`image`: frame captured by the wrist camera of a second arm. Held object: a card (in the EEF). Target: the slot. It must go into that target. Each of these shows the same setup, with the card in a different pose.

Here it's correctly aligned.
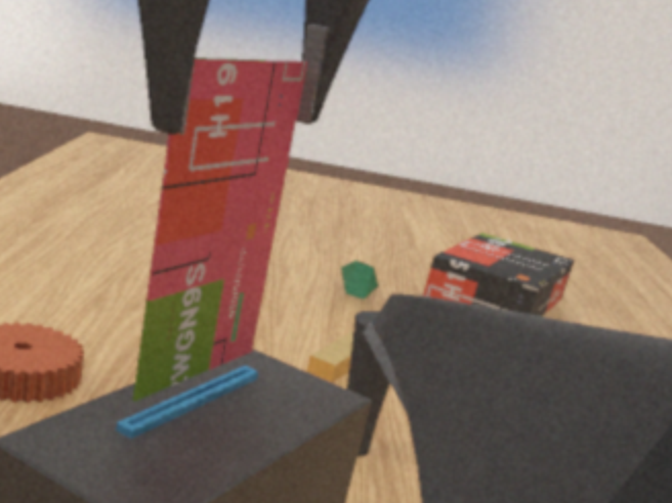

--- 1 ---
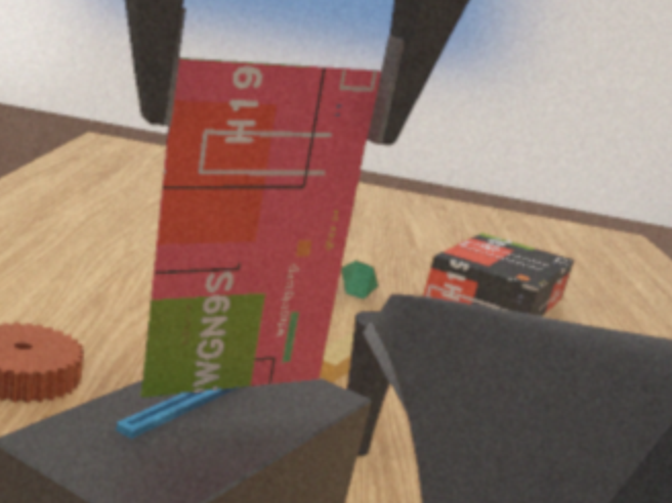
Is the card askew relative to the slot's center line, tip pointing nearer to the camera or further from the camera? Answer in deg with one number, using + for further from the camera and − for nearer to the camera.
3

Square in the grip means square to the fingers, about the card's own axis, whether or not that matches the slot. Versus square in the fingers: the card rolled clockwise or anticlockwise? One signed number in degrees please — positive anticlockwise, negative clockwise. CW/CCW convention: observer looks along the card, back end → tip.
3

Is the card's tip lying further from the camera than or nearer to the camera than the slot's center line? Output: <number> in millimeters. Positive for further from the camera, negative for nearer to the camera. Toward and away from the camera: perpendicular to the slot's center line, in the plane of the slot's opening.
-7.0
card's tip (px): [233, 387]

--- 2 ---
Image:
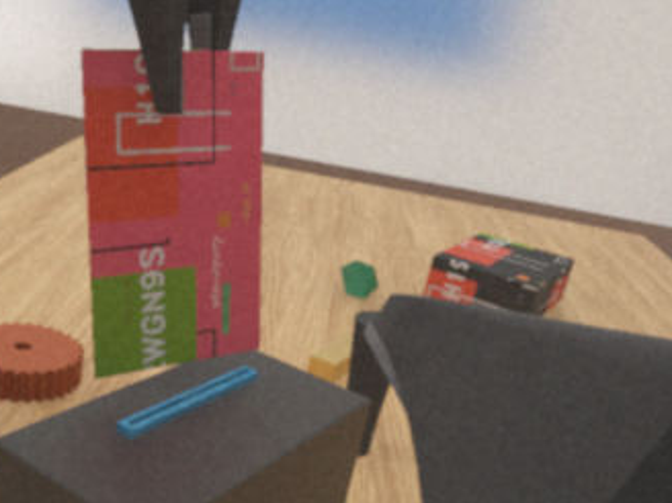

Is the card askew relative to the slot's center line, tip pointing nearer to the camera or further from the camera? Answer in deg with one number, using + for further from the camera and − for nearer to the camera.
-6

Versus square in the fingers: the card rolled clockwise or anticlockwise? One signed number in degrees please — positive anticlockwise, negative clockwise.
-27

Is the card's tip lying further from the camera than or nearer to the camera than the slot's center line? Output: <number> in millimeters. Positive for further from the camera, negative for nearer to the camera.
6.9
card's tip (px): [181, 363]

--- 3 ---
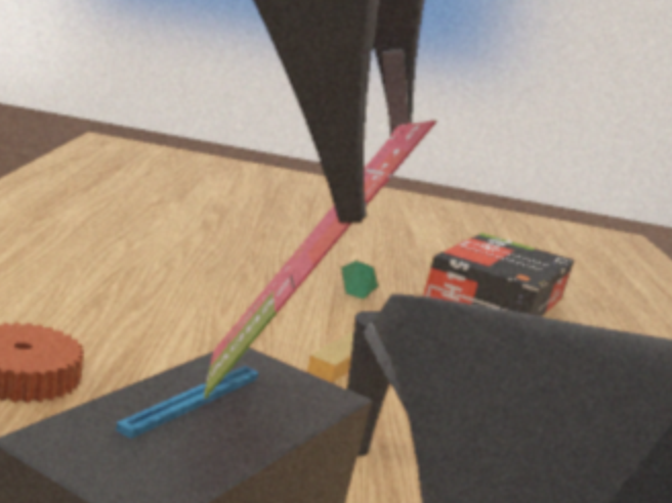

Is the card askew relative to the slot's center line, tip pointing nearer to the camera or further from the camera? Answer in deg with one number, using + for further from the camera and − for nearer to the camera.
-10

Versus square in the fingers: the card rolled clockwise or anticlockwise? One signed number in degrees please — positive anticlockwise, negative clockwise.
3

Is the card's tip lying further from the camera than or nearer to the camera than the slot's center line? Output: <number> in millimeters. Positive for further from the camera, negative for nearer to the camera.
-1.3
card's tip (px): [210, 371]

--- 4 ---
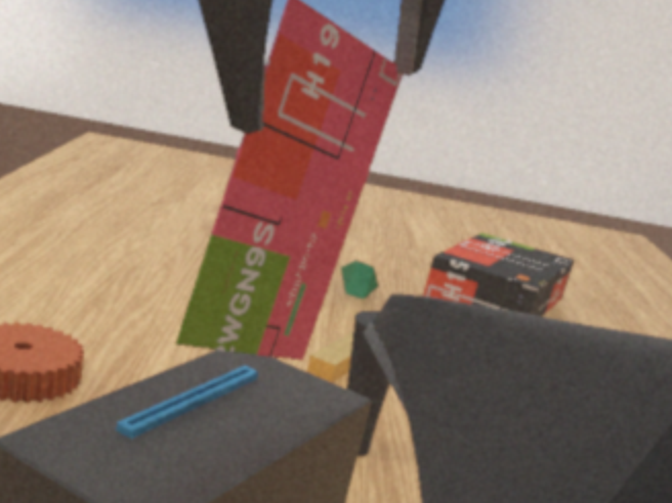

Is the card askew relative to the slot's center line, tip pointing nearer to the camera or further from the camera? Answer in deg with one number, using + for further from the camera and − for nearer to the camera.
-14

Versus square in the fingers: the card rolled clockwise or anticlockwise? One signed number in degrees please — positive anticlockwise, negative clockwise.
2

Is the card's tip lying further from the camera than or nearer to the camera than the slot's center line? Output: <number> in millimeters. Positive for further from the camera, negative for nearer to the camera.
-8.1
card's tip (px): [244, 353]

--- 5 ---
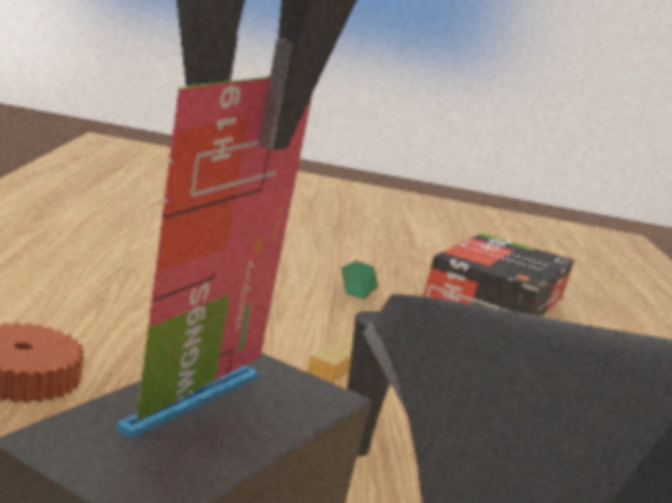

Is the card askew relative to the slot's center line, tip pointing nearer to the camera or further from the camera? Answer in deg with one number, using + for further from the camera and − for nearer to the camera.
5

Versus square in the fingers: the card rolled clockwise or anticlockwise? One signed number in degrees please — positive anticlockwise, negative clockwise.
26

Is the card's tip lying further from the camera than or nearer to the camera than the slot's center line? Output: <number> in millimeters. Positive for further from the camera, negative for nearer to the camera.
-1.4
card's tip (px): [203, 386]

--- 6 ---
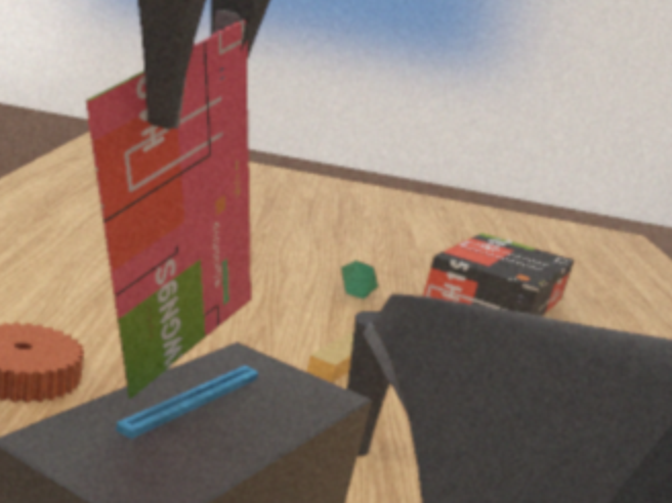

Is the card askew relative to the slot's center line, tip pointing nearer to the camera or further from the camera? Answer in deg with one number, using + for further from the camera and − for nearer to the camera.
18

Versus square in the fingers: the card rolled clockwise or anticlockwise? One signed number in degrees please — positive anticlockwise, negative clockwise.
-15

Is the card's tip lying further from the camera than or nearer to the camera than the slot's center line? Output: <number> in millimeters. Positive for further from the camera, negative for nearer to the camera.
7.8
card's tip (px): [193, 346]
